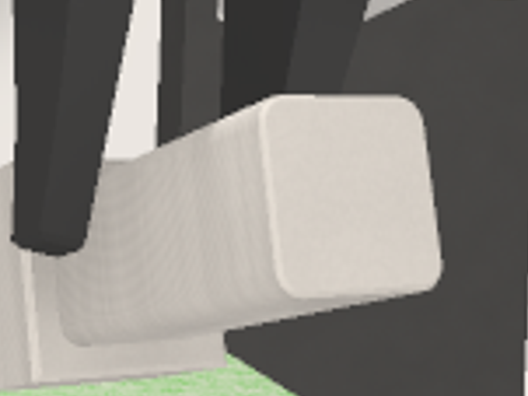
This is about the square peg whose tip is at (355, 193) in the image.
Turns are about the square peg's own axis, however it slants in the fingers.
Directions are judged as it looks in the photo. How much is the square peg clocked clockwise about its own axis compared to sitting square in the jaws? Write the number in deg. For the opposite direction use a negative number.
-15

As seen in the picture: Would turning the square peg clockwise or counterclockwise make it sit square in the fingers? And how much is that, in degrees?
15° clockwise

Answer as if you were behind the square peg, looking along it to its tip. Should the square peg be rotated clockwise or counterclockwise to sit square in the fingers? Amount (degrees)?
15° counterclockwise

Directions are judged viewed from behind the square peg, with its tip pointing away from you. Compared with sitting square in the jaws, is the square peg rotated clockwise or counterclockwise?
clockwise
